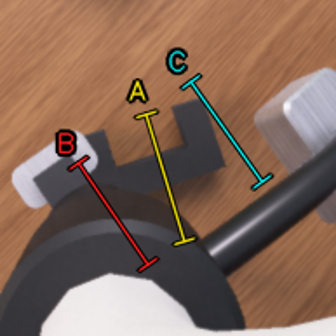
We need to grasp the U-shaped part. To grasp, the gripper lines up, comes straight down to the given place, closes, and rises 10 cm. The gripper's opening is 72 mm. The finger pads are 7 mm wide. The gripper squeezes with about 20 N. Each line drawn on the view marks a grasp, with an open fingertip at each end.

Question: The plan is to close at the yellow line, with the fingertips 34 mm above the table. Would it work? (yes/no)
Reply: no
